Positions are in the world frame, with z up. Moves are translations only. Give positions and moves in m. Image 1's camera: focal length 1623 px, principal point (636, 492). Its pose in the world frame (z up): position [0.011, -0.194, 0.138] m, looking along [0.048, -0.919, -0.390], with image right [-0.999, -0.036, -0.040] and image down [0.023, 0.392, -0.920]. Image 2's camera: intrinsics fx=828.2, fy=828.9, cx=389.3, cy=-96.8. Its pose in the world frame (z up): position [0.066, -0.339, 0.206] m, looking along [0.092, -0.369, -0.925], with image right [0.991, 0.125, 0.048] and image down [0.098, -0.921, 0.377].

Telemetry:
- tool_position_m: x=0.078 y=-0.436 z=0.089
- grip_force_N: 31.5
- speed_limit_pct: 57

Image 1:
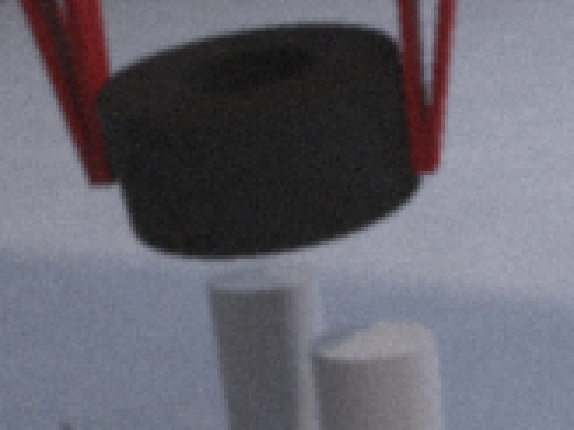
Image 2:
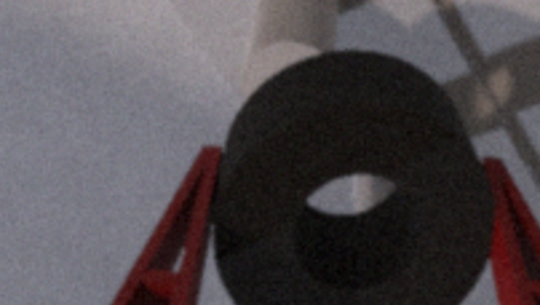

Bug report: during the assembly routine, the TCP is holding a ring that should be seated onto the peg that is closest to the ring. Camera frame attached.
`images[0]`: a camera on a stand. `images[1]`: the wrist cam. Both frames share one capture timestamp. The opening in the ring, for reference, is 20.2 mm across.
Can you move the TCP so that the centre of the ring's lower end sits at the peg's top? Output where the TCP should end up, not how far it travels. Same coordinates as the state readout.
x=0.066 y=-0.435 z=0.066
